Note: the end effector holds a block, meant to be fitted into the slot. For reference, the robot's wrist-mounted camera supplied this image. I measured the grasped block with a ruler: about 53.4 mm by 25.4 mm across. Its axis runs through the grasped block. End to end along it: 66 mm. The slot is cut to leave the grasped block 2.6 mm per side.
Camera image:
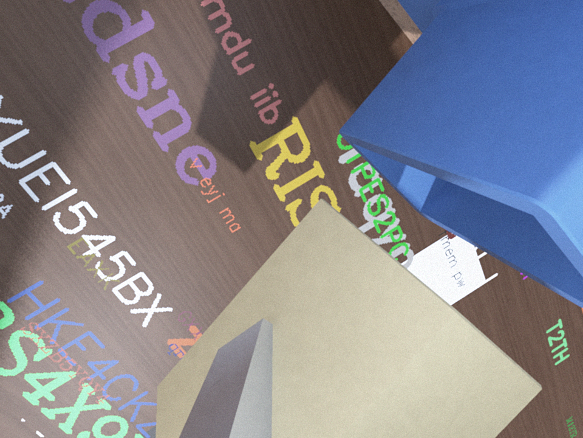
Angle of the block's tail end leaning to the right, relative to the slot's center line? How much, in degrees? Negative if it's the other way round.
0

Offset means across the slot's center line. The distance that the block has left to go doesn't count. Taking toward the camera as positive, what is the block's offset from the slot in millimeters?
4.1 mm

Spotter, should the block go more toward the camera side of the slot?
No

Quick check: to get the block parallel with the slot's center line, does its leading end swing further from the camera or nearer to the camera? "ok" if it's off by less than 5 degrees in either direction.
ok

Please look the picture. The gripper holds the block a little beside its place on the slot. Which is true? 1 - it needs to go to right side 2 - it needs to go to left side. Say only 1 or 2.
2

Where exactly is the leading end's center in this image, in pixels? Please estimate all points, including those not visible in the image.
(407, 271)

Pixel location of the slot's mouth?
(455, 212)

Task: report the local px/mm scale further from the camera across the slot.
0.9

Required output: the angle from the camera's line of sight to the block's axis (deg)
89

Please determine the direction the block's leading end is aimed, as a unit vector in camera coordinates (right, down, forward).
[0.65, -0.75, -0.08]

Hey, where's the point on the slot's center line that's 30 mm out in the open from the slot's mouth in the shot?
(360, 317)

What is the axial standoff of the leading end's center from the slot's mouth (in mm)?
15.9

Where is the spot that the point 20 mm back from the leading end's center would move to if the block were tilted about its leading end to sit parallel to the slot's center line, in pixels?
(342, 342)

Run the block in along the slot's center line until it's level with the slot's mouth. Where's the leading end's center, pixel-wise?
(461, 212)
